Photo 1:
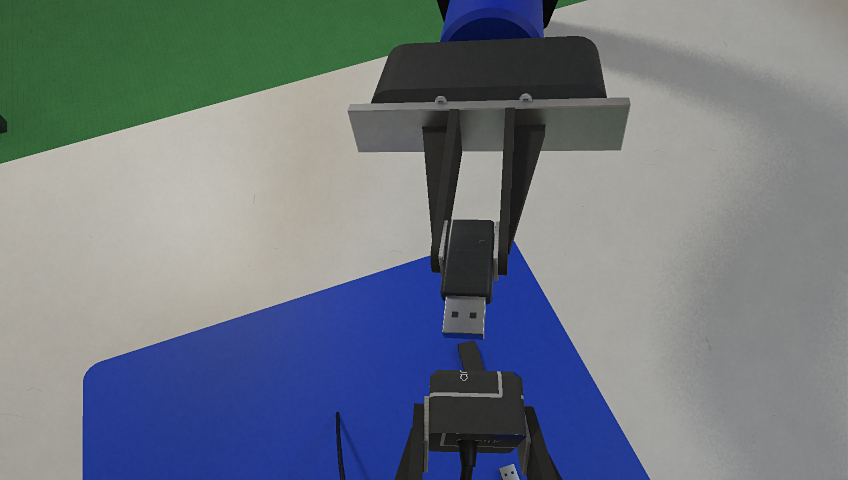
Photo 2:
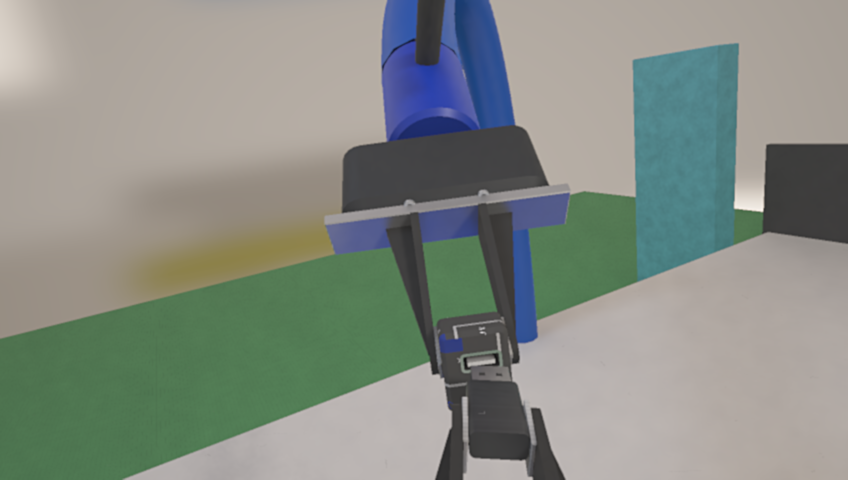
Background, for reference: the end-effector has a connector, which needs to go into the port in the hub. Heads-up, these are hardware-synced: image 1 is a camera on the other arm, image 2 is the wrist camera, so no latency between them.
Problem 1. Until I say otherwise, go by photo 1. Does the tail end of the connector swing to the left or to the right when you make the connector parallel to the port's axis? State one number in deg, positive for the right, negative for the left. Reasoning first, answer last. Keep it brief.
Tip at (463, 336)
30 mm back along its center line: (470, 247)
If it were straight, that would be at (461, 246)
The difference has a component of 8.3 px to the right
At about 3.12 px/mm, that's 8.3 / 3.12 = 2.7 mm
Its tail end leans asin(2.7 / 30) = 5° that way, so its tip points to the left
So: -5

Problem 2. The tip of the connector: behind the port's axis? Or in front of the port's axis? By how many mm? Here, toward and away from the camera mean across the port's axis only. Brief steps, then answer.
Photo 1: tip at (463, 336), port at (466, 380)
Photo 2: tip at (489, 372), port at (481, 361)
Let g be the gap along the axis, d the offset away from photo 1's camera, and s the offset to the right in photo 1
s ≈ -0.8 mm
In photo 1 it looks 12.3 mm out along the axis: 0.96 g - 0.26 d = 12.3
In photo 2 it looks 3.8 mm out along the axis: 0.46 g + 0.86 d - 0.22 s = 3.8
Solving: g = 12.2 mm, d = -2.3 mm
So: 2.3 mm in front

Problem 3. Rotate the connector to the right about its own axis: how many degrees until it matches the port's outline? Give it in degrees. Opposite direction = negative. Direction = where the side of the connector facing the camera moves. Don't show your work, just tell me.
8

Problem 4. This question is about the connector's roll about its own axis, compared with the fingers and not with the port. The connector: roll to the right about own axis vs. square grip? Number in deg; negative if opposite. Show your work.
Across its tip, its midline runs from (442, 335) to (483, 337)
Square in the fingers, that would run from (442, 335) to (483, 337)
So it's rolled about 0°
So: 0

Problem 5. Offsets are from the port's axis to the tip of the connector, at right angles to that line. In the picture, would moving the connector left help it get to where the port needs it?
No

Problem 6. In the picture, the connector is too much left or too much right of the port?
Too much left

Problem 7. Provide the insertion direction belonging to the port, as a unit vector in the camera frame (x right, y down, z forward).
[-0.02, 0.85, -0.52]

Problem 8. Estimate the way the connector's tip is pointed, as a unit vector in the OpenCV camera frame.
[-0.11, 0.85, -0.52]

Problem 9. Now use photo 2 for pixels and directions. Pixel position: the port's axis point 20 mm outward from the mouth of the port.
(490, 390)

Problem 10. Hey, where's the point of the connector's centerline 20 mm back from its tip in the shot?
(493, 406)

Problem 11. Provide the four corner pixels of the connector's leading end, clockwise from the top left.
(470, 364), (508, 366), (507, 379), (470, 377)

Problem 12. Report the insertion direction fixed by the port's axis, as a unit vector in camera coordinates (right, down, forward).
[-0.03, -0.20, 0.98]

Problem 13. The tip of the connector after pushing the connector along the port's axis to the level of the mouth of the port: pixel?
(483, 355)

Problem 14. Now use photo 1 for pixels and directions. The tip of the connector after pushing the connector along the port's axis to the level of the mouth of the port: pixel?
(463, 378)
